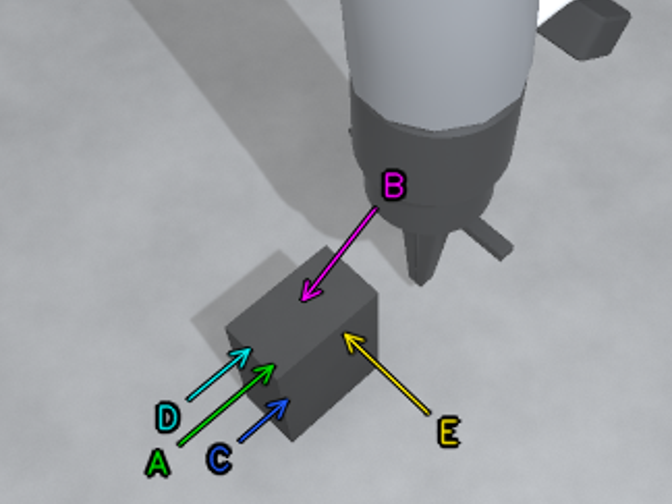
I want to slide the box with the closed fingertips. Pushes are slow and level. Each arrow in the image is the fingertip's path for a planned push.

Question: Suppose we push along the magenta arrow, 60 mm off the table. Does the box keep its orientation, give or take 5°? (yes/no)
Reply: no
